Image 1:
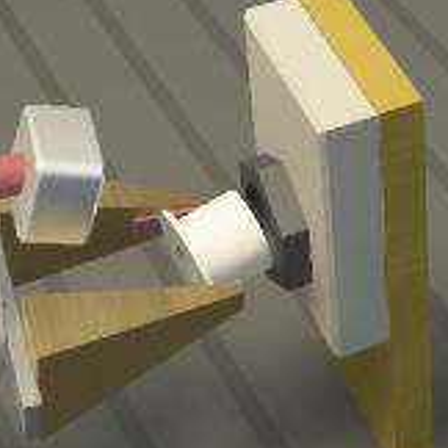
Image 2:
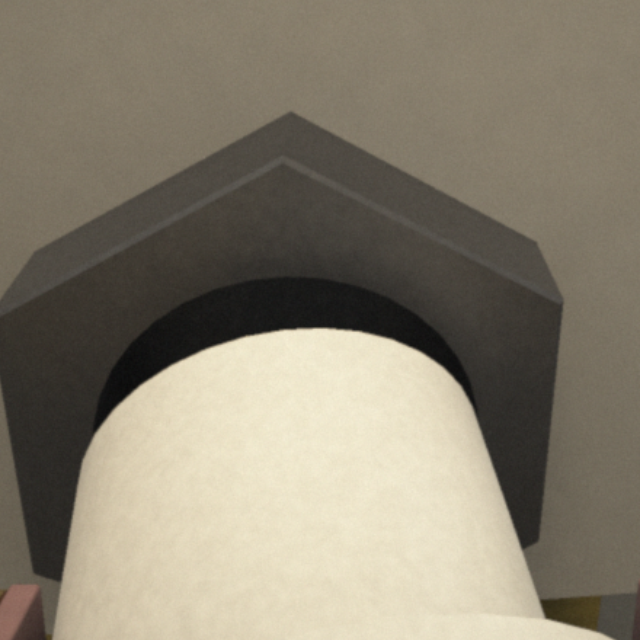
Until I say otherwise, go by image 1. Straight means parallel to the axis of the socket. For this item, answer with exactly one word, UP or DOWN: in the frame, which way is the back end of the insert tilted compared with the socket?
DOWN
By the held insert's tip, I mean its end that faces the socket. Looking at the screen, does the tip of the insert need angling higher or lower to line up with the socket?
Lower
